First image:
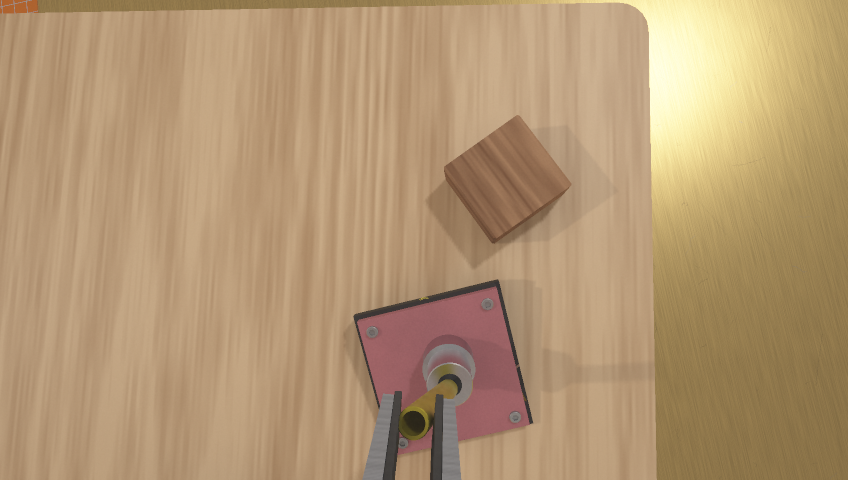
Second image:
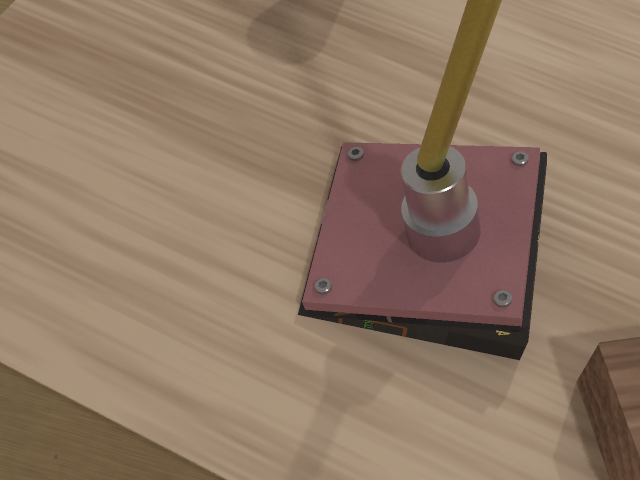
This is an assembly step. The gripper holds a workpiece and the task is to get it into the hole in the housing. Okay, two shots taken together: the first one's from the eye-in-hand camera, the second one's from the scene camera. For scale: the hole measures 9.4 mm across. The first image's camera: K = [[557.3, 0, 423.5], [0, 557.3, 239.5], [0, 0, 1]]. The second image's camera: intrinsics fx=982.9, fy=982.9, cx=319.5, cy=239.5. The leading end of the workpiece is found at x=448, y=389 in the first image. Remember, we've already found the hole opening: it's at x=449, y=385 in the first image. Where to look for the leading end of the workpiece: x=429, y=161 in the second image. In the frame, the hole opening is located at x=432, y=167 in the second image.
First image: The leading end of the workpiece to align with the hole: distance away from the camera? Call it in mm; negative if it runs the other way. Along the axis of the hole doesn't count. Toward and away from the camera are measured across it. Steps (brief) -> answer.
The first image: tip at x=448, y=389, hole at x=449, y=385
The second image: tip at x=429, y=161, hole at x=432, y=167
Let g be the gap along the axis, d the offset away from the first image's camera, and s the offset to the right in the first image
s ≈ -0.8 mm
In the first image it looks 1.4 mm out along the axis: 0.37 g + 0.93 d = 1.4
In the second image it looks 1.7 mm out along the axis: 0.65 g + 0.33 d - 0.68 s = 1.7
Solving: g = 1.3 mm, d = 1.0 mm
So: -1.0
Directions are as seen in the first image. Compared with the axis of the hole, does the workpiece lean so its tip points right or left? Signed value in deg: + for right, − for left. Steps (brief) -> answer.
Tip at x=448, y=389
50 mm back along its center line: x=433, y=403
If it were straight, that would be at x=451, y=456
The difference has a component of 15.3 px left
At about 3.41 px/mm, that's 15.3 / 3.41 = 4.5 mm
Its rear end leans asin(4.5 / 50) = 5° that way, so its tip points right
So: 5
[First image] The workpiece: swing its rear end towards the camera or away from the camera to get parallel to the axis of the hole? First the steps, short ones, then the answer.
Tip at x=448, y=389
50 mm back along its center line: x=433, y=403
If it were straight, that would be at x=451, y=456
The difference has a component of 49.3 px towards the camera
At about 3.24 px/mm, that's 49.3 / 3.24 = 15.2 mm
Its rear end leans asin(15.2 / 50) = 18° that way, so its tip points away from the camera
So: away
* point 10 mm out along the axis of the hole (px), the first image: x=450, y=395
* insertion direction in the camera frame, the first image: [0.02, -0.13, 0.99]
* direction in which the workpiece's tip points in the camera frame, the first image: [0.13, 0.18, 0.98]
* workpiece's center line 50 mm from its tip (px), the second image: x=475, y=26
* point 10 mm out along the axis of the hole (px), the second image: x=428, y=143
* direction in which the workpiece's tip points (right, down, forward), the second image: [-0.12, 0.56, 0.82]
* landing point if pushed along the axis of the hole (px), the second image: x=430, y=164
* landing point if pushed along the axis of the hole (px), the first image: x=447, y=387
